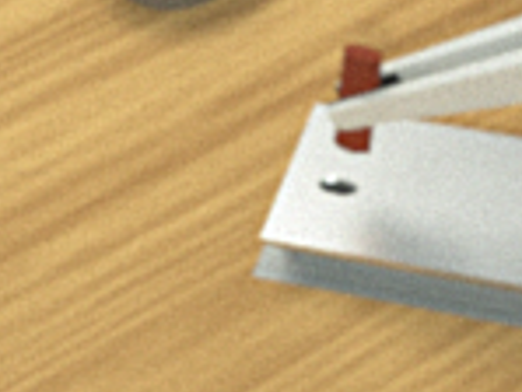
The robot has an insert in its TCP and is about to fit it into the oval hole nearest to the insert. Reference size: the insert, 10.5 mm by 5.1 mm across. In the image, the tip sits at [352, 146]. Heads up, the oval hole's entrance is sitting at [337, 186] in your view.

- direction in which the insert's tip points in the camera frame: [-0.06, 0.77, 0.63]
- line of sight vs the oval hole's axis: 43°
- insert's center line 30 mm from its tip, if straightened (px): [345, 65]
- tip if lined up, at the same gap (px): [334, 143]
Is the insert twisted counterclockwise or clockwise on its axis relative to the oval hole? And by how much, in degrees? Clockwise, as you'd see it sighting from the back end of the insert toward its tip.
Hard to tell from this view: probably between 5° clockwise and 24° counterclockwise. A closer look or another angle would help.
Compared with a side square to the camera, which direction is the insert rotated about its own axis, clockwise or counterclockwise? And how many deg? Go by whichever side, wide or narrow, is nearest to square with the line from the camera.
Unclear from this view: somewhere between 32° clockwise and 3° clockwise. I'd look again from closer, or from another side.
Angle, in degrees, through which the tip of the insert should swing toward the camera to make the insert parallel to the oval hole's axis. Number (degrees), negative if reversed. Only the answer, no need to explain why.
3
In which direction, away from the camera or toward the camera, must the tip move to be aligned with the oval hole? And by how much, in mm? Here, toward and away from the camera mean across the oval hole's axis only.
away, 1.6 mm
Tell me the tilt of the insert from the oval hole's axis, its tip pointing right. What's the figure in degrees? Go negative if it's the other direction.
-8
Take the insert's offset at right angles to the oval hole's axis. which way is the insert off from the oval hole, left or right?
right
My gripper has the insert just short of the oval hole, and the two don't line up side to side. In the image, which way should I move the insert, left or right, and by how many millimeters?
Left, 4.7 mm
